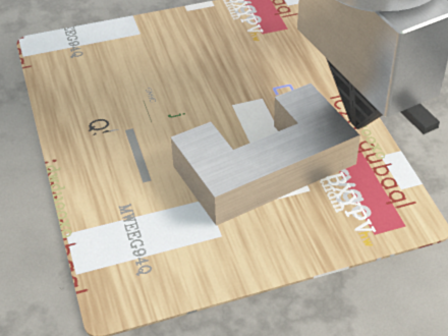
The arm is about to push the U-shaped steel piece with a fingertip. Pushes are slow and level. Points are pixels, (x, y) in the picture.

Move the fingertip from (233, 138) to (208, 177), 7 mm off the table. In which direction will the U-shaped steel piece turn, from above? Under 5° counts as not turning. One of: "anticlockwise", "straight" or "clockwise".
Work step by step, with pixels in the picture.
In the picture, it goes mostly down.
The center of mass is at (269, 155). Projected to the push's height, it's at (268, 161).
The push's line passes left of the center of mass.
Pushing down, left of the center of mass, turns it counterclockwise.
Answer: anticlockwise
